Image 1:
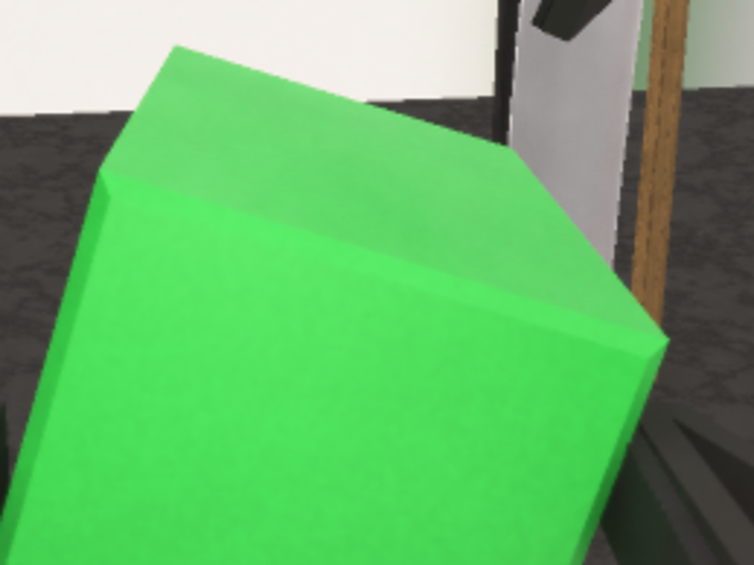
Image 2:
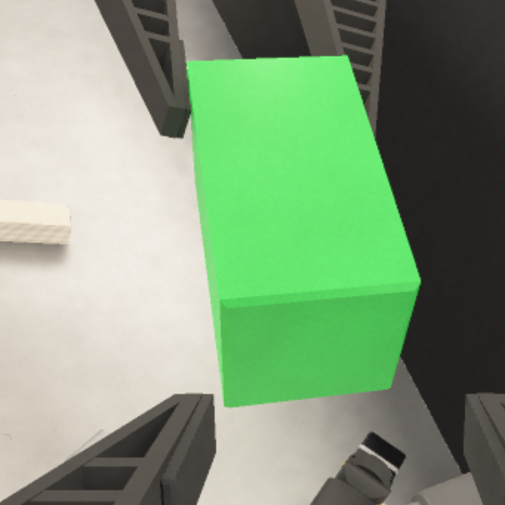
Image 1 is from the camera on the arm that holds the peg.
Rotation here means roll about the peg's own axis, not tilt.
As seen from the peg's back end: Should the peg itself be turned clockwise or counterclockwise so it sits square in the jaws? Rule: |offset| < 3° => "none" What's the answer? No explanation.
Counterclockwise
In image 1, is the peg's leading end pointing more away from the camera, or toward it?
Away
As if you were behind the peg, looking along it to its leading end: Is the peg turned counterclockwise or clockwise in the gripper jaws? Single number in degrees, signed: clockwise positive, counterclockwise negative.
17
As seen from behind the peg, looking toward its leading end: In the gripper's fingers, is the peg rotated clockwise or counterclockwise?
Clockwise
